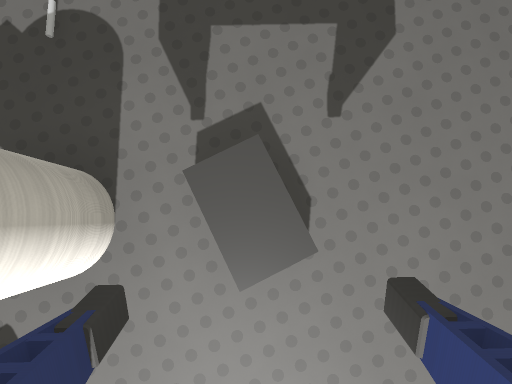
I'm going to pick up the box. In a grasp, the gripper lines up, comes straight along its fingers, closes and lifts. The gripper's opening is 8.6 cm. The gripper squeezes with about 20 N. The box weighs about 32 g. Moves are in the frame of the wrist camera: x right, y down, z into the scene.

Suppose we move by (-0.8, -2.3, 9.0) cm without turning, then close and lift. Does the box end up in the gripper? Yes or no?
Yes

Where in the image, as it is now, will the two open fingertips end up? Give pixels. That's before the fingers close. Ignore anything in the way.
(182, 211) and (306, 208)

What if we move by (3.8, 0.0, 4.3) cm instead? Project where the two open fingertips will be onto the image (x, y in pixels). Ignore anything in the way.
(247, 264) and (416, 260)
